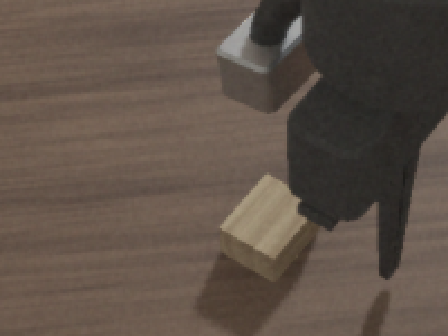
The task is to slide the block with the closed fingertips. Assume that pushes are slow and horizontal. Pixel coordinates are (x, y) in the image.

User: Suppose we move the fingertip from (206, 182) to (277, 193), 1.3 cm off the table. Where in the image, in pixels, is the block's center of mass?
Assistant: (270, 227)

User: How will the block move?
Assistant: It slides, and turns clockwise by about 25° (seen from above).
